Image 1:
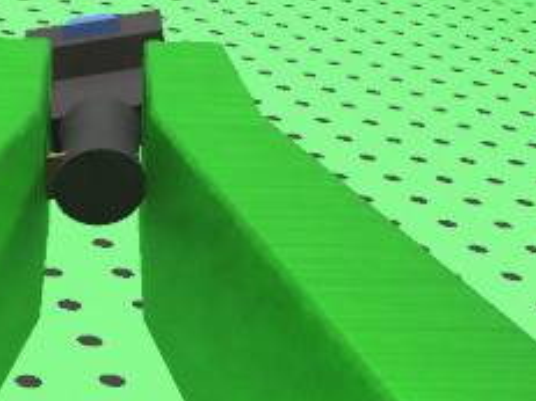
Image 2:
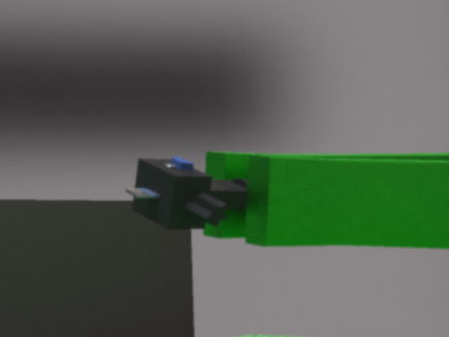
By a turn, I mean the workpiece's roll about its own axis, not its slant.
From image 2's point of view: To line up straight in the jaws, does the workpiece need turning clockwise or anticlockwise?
Anticlockwise
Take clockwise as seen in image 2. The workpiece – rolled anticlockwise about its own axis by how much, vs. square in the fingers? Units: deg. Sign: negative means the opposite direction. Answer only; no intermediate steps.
-10.8
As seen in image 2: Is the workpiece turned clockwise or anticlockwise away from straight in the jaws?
Clockwise
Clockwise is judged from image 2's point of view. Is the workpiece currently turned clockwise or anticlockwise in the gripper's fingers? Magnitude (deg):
10.8° clockwise
